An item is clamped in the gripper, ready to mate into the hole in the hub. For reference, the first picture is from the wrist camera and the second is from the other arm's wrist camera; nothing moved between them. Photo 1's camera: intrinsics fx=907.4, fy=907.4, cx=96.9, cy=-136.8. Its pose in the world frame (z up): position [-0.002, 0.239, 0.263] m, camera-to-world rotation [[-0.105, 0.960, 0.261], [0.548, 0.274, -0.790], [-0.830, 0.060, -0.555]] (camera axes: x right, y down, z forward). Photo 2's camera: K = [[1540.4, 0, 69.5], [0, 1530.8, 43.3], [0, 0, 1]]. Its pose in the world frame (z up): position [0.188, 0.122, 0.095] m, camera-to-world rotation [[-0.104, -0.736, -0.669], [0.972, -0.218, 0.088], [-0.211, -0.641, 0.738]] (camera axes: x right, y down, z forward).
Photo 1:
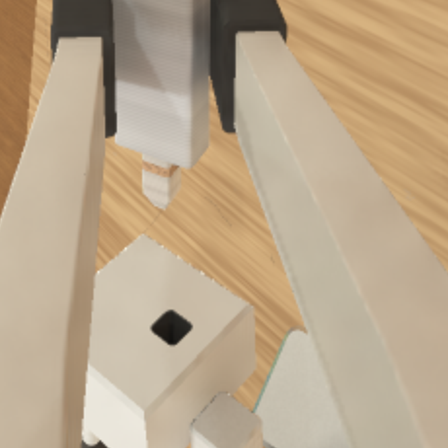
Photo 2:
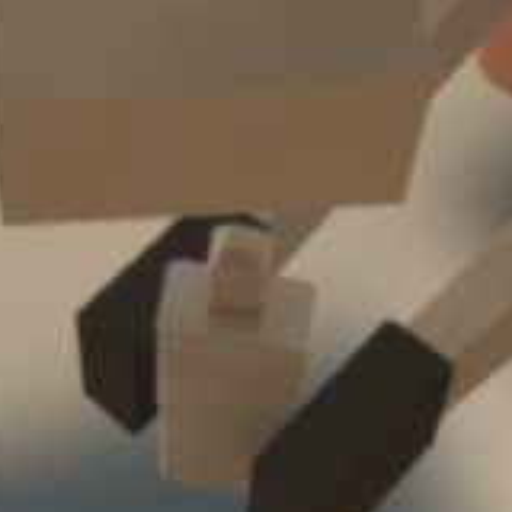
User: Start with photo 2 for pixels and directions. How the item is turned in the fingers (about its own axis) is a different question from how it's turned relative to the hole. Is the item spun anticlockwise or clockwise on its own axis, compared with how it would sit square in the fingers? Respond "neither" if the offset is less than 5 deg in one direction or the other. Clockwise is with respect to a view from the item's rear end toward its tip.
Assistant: Clockwise
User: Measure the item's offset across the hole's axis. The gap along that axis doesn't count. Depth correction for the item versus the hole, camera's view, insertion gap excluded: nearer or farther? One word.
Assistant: farther
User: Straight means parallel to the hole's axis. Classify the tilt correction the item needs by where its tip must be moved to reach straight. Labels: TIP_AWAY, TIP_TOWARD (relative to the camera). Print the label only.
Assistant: TIP_TOWARD
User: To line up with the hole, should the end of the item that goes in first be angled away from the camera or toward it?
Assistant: toward
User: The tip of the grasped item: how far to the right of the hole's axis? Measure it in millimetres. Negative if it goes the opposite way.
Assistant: -0.6
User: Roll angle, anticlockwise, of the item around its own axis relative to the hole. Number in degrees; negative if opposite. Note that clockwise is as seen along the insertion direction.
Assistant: 14
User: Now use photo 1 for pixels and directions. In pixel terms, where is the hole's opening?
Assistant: [171, 327]
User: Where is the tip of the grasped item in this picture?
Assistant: [162, 203]
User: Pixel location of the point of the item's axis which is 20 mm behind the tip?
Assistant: [161, 96]
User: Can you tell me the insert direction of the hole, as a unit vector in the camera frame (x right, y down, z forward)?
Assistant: [0.09, 0.92, 0.38]
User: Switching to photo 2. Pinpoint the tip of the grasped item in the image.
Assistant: [241, 236]
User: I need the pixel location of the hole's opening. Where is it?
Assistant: [264, 54]
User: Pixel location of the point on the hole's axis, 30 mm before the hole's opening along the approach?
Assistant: [247, 248]
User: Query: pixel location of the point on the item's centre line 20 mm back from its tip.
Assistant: [234, 349]
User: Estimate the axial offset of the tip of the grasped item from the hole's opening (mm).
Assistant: 26.0
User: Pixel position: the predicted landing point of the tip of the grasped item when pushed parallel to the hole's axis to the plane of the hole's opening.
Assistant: [254, 64]
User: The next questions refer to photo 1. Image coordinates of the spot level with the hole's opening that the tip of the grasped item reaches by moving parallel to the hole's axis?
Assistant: [171, 321]
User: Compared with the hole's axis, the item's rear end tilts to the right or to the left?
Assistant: Right
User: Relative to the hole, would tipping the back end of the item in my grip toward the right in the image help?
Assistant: No
